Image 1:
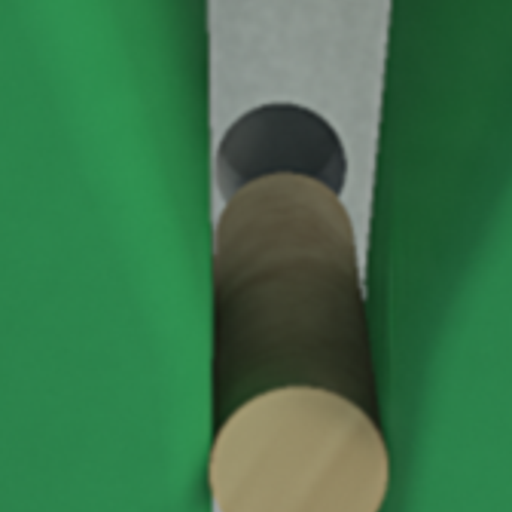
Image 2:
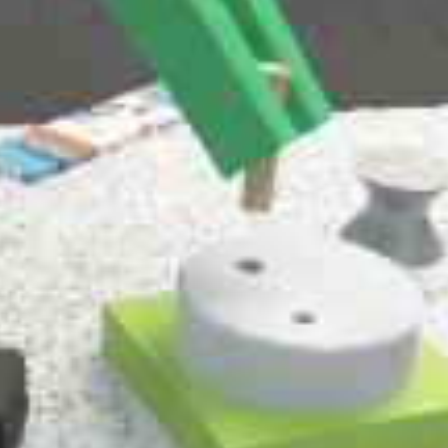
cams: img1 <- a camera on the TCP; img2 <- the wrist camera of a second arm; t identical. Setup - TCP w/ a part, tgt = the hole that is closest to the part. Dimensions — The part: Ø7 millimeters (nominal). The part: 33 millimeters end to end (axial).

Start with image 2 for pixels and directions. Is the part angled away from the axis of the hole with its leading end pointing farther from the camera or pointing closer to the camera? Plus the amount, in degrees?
0 deg
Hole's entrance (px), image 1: [280, 167]
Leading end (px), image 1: [284, 242]
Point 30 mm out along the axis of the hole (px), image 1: [291, 333]
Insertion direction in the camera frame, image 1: [0.01, -0.36, 0.93]
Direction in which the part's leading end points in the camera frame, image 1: [0.01, -0.36, 0.93]
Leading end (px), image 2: [256, 208]
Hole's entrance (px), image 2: [249, 265]
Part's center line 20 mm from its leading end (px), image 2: [265, 125]
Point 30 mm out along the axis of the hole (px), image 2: [263, 145]
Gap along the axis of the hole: 14.8 mm
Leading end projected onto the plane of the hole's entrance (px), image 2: [249, 265]
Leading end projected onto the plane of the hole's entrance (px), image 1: [279, 168]

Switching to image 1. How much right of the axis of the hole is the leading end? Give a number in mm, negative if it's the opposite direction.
-0.1
